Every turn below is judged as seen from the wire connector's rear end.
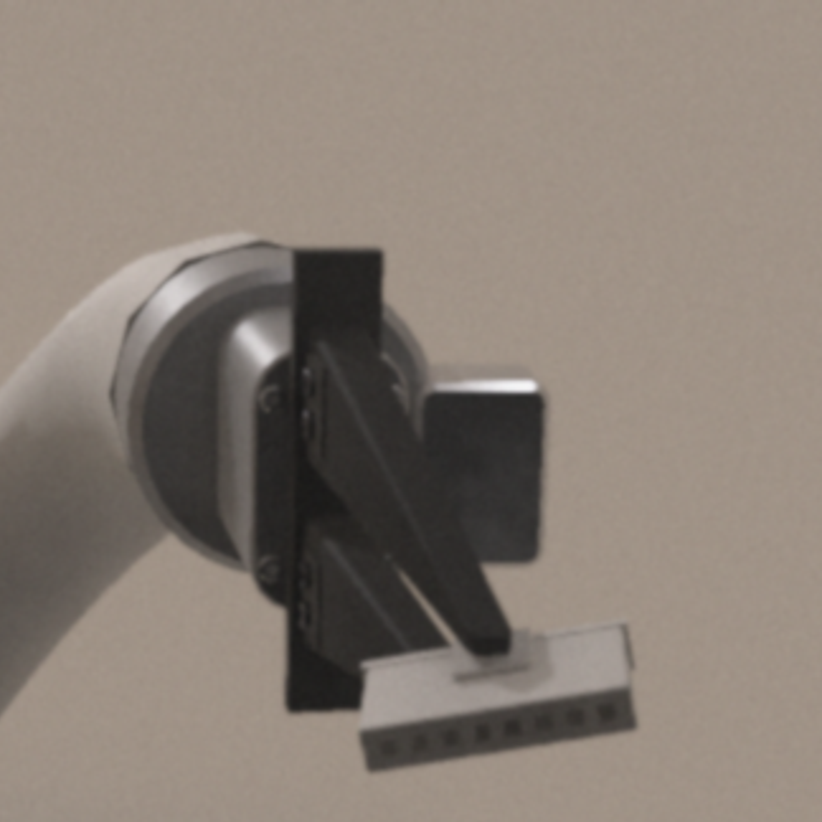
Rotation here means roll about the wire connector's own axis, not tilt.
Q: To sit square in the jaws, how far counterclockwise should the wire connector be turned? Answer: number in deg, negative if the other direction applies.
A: 13
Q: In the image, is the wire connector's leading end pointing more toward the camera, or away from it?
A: toward
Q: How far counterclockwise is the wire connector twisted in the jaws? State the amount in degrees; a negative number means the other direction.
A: -13
